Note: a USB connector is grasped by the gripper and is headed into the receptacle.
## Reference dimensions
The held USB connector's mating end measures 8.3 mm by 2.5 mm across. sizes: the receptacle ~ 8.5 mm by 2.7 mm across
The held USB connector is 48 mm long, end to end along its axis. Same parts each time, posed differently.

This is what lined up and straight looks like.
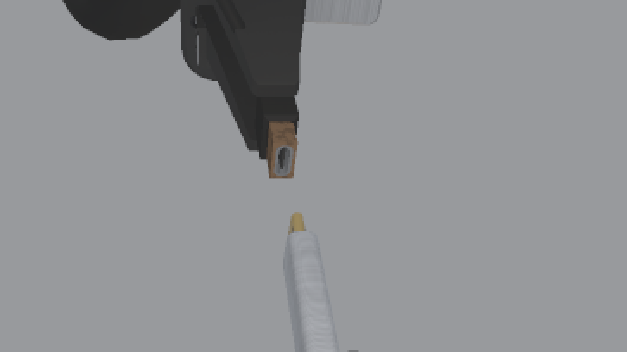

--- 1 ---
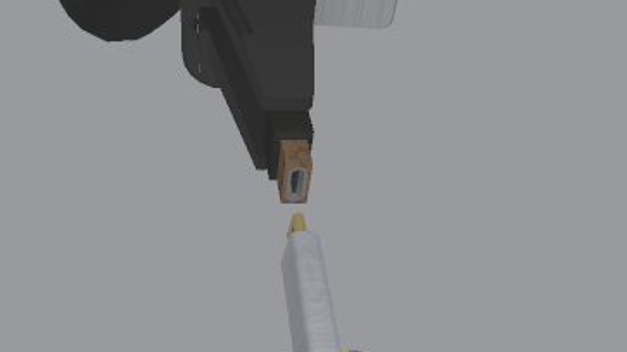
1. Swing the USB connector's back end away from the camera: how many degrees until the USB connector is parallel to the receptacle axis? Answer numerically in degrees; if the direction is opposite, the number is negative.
0
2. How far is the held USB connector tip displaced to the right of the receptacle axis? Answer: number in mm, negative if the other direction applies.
-1.9
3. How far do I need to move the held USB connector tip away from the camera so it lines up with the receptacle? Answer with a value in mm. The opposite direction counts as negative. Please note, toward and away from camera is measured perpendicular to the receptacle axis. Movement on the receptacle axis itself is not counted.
-7.5

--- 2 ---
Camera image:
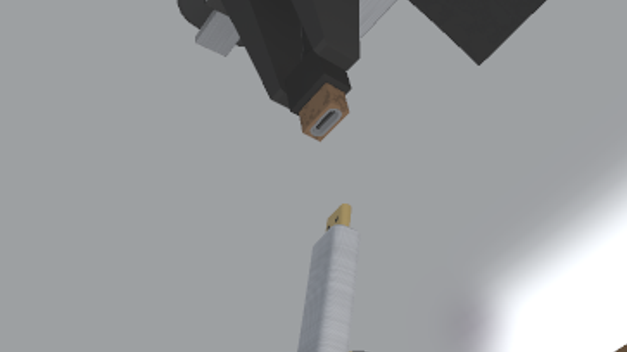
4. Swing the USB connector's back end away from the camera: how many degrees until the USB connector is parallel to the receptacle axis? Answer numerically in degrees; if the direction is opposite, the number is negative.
-3
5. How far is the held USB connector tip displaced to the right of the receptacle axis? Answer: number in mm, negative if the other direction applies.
-1.3
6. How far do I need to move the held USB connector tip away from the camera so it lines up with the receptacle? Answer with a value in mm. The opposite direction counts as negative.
0.5

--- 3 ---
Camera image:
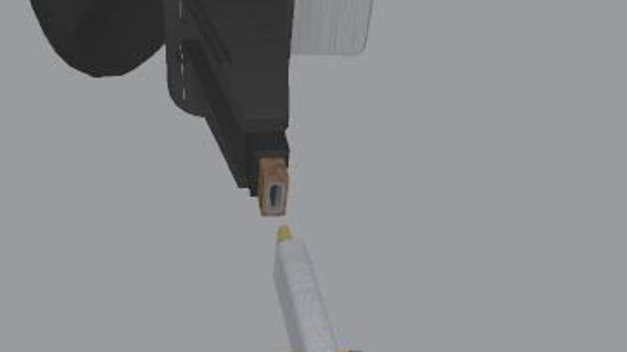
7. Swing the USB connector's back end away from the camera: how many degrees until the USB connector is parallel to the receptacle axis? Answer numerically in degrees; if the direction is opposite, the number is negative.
3
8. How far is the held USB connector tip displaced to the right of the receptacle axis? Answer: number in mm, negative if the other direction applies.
-0.4
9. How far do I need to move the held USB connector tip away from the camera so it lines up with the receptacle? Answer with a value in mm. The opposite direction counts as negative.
-1.5

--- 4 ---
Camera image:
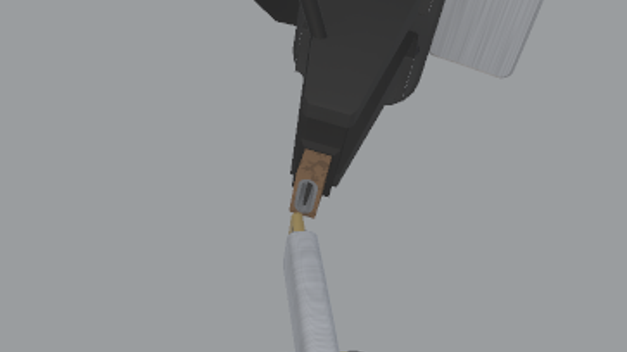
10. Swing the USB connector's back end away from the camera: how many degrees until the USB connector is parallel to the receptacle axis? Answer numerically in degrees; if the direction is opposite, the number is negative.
4
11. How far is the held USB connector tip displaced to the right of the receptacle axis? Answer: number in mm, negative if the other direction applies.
-0.2
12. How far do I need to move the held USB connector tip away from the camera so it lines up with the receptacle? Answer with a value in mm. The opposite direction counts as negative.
-8.8
